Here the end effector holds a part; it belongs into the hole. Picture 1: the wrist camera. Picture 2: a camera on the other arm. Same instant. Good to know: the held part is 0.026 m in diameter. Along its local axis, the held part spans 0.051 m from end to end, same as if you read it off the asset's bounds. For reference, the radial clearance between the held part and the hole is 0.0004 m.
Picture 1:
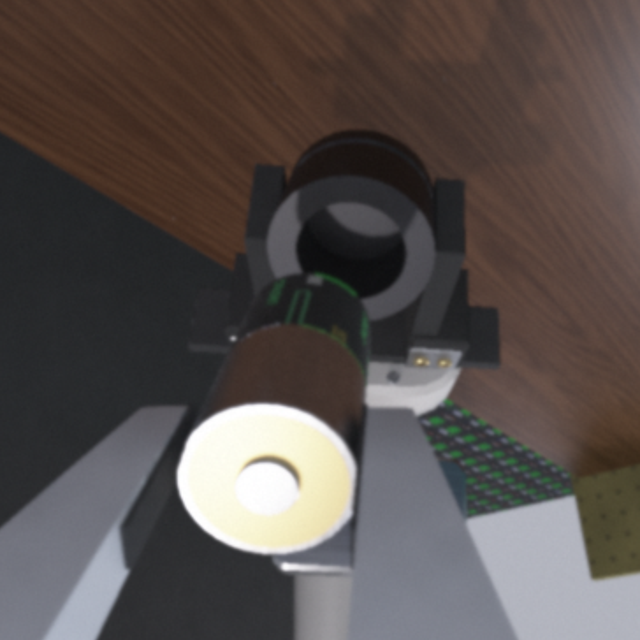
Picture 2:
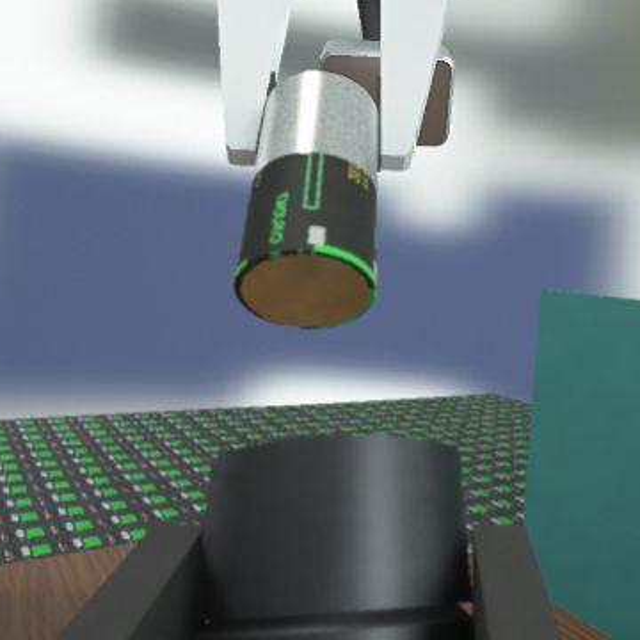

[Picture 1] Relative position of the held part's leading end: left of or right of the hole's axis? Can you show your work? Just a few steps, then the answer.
Tip at [308, 330], hole at [351, 253]
Gap along the axis ≈ 29.6 mm
Pushed straight in, it lands at [325, 258]
Its miss has a component of 23.8 px left
Scale that way ≈ 4.17 px/mm
Offset = 23.8 / 4.17 = 5.7 mm
Final answer: Left
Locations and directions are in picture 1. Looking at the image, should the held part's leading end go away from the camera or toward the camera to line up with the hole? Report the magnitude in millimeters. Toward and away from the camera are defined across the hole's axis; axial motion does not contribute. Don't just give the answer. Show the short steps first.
Picture 1: tip at [308, 330], hole at [351, 253]
Picture 2: tip at [305, 294], hole at [338, 463]
Let g be the gap along the axis, d the offset away from picture 1's camera, and s the offset to the right in picture 1
s ≈ -5.7 mm
In picture 1 it looks 17.2 mm out along the axis: 0.51 g + 0.86 d + 0.03 s = 17.2
In picture 2 it looks 29.4 mm out along the axis: 0.98 g + 0.17 d + 0.04 s = 29.4
Solving: g = 29.8 mm, d = 2.5 mm
Final answer: 2.5 mm toward
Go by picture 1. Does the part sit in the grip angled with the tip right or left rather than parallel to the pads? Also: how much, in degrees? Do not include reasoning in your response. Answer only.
0 degrees
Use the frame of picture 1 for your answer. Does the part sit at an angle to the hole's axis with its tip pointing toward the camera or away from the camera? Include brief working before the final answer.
Tip at [308, 330]
50 mm back along its center line: [268, 483]
If it were straight, that would be at [261, 528]
The difference has a component of 40.6 px toward the camera
At about 4.61 px/mm, that's 40.6 / 4.61 = 8.8 mm
Its back end leans asin(8.8 / 50) = 10° that way, so its tip points away from the camera
Final answer: Away
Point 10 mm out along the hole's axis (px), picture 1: [347, 275]
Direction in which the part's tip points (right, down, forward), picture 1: [0.00, -0.37, 0.93]
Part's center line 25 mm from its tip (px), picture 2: [315, 194]
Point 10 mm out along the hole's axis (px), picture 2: [338, 402]
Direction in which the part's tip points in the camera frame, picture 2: [0.04, 0.75, -0.66]
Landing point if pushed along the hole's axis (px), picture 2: [299, 463]
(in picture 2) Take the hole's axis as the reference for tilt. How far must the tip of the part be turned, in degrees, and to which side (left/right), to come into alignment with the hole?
2 degrees, right
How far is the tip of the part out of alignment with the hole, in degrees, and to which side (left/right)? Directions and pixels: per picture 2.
2 degrees, left
